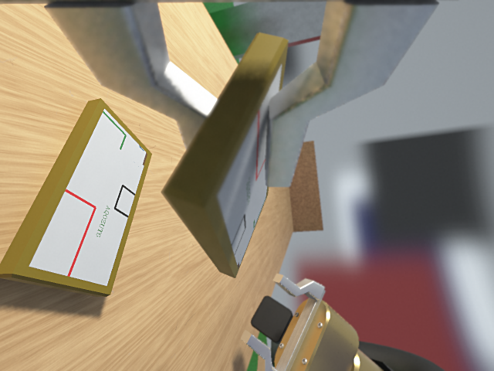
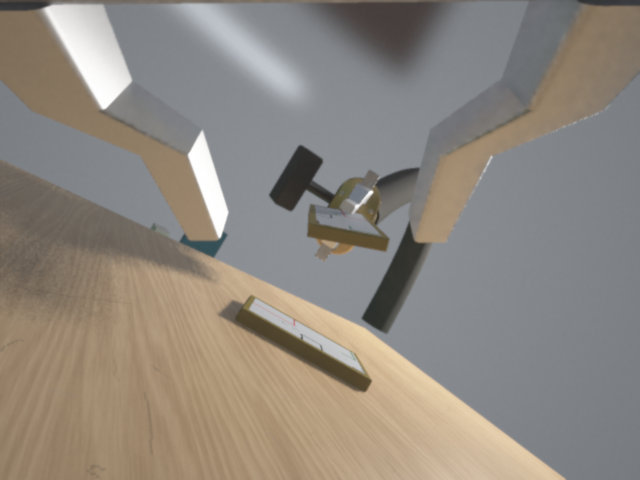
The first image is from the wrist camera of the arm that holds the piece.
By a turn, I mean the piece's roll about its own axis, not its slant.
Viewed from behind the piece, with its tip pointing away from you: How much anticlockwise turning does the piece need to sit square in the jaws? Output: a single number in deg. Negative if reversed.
20
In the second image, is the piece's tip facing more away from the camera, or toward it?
toward
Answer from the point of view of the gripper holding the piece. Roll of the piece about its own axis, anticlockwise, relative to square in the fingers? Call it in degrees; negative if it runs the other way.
-20
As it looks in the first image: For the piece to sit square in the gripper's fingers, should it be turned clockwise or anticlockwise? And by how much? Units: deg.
20° anticlockwise
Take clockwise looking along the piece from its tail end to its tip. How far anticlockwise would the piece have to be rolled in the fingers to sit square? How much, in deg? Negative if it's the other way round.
20
